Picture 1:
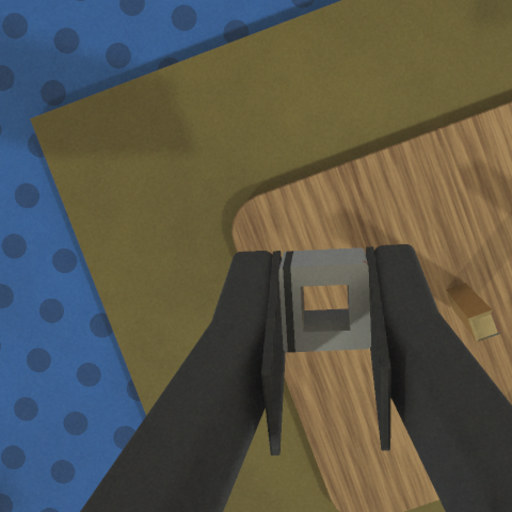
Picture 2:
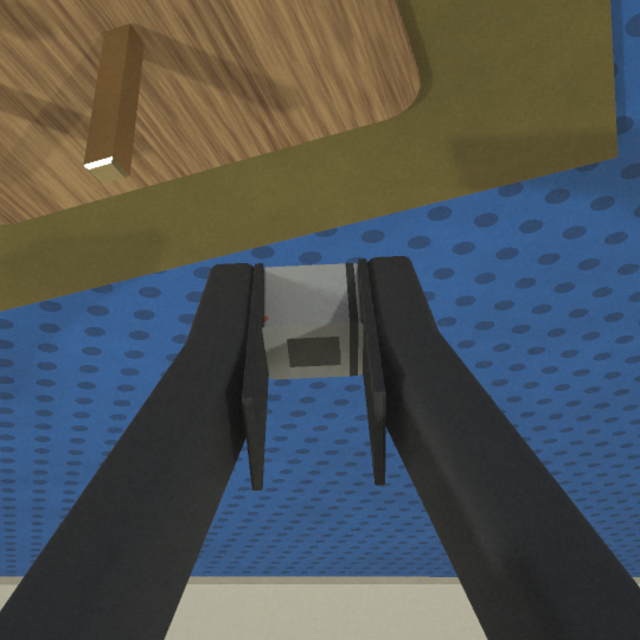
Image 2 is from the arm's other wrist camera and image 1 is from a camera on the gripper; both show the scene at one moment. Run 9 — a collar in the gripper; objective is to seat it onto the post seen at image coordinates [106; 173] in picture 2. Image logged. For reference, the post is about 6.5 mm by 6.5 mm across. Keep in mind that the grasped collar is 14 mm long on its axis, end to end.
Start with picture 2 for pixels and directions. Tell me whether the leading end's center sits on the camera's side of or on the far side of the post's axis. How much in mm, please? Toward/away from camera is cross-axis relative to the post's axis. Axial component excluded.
Far side, 9 mm
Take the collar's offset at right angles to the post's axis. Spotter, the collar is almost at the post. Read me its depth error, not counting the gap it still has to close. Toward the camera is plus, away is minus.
-9 mm
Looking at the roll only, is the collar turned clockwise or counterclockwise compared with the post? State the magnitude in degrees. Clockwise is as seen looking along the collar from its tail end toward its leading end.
Clockwise, 18 deg
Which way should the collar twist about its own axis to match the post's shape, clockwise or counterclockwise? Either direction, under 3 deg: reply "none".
Counterclockwise
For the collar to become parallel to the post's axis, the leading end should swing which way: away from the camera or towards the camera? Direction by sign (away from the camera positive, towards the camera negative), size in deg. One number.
-6
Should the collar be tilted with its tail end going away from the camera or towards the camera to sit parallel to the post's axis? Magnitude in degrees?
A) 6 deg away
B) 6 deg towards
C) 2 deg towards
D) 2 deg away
A
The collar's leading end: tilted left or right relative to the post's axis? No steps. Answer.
Right
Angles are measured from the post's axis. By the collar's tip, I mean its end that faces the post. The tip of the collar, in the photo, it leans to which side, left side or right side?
right
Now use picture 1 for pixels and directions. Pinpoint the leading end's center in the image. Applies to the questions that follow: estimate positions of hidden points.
[325, 288]
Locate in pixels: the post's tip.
[485, 326]
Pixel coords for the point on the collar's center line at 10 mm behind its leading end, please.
[325, 302]
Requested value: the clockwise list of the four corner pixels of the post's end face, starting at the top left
[472, 320], [491, 314], [497, 332], [478, 339]
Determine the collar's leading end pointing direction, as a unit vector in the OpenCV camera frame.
[-0.01, -0.18, 0.98]
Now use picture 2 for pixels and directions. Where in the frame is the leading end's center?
[312, 292]
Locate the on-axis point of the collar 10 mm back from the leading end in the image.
[313, 335]
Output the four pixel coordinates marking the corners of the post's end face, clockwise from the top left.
[88, 169], [110, 162], [124, 177], [102, 184]
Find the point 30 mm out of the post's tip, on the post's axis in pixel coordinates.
[89, 306]
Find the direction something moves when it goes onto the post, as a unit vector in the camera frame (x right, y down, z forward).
[-0.06, -0.80, 0.59]
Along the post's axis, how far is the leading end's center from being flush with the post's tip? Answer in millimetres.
21 mm
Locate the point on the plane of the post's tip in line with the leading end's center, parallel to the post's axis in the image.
[306, 207]
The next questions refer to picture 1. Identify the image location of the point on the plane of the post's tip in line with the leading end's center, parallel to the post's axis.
[327, 273]
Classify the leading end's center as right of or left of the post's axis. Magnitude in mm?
Left, 40 mm
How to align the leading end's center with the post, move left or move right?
Right
